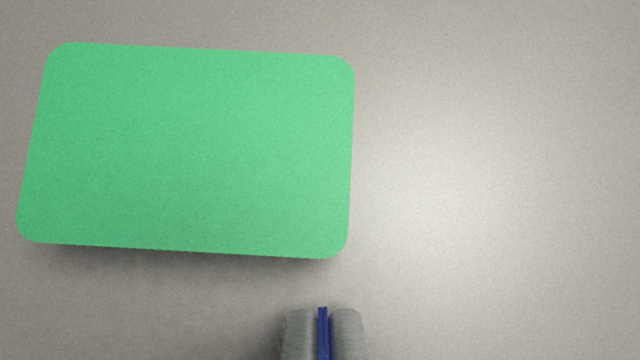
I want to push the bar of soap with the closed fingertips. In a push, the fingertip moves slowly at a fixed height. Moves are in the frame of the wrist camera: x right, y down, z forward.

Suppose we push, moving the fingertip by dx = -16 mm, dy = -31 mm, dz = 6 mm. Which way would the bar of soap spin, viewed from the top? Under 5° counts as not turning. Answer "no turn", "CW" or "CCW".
CCW
